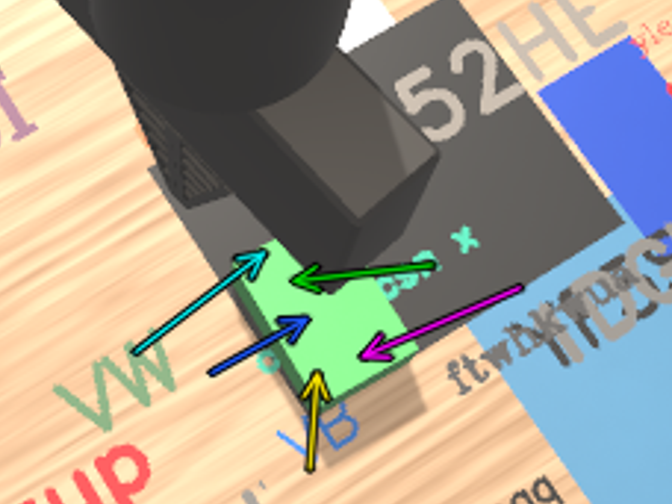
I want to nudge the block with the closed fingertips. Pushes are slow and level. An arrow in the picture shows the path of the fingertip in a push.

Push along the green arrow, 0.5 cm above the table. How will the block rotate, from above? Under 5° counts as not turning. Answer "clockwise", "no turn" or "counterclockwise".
counterclockwise
